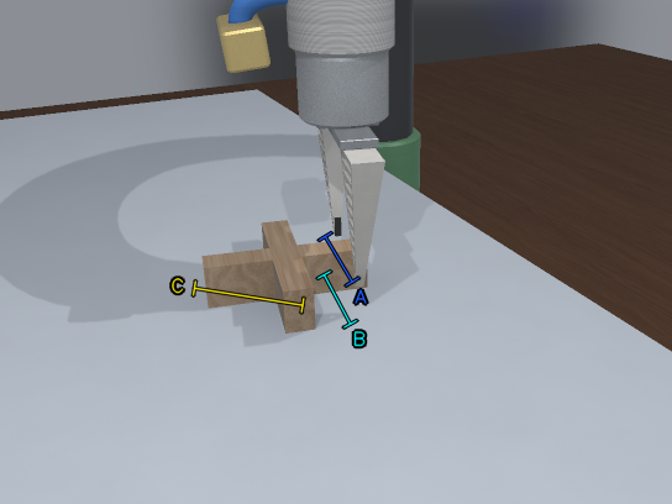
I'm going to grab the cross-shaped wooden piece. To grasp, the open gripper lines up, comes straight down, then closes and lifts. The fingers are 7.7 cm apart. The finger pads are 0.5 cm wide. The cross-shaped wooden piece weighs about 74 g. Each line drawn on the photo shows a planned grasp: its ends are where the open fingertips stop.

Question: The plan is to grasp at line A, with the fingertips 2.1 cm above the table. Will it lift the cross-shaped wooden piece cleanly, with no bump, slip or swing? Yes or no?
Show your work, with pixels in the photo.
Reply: Open fingertips: (325, 236) and (352, 281)
Way in: clear.
The fingers overlap it by 0.9 cm from their tips.
Width at the pads: 1.9 cm
Once gripped, the pads press on it head-on.
Weight: about 74 g
Center of mass: (286, 272), 3.7 cm horizontally from the middle of where it's gripped
The pads can hold that.
Answer: Yes
